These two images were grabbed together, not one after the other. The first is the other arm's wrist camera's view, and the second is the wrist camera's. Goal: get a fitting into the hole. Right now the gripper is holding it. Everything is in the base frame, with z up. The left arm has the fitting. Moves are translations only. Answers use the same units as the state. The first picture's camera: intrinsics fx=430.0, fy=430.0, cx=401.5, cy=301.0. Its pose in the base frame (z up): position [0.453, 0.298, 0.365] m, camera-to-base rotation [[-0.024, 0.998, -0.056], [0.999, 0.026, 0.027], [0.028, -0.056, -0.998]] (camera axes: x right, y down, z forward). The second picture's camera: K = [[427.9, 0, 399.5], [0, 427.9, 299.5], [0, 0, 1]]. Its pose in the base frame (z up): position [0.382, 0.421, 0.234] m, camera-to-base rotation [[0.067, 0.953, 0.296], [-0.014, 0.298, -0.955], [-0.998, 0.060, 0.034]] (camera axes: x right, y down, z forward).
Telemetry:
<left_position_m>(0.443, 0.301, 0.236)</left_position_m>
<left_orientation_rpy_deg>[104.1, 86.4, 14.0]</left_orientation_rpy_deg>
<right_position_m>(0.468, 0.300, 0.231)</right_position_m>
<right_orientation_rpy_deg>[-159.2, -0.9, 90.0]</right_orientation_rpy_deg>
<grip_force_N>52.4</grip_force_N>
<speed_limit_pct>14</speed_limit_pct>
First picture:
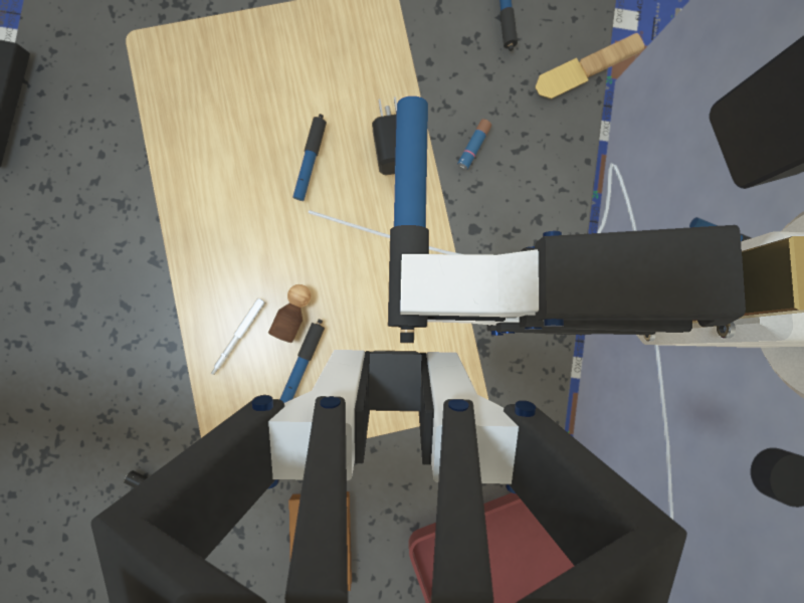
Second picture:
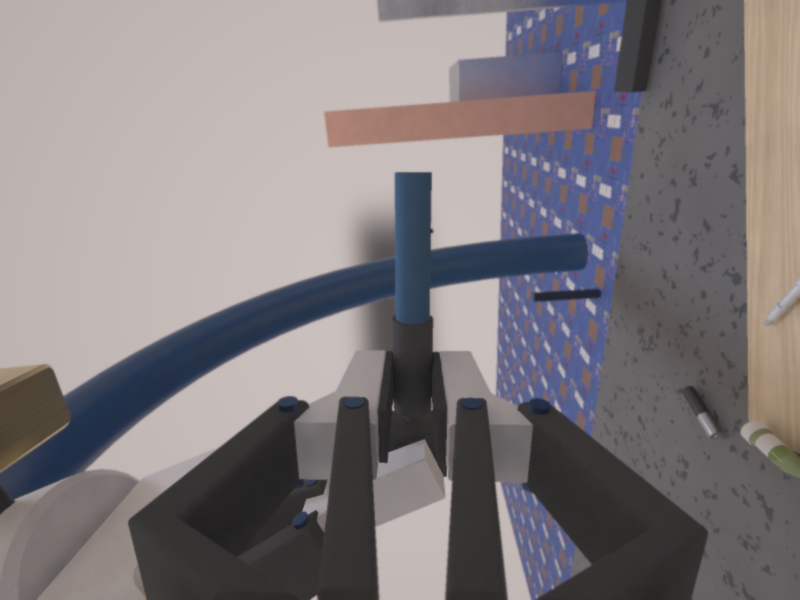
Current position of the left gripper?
(0.443, 0.301, 0.236)
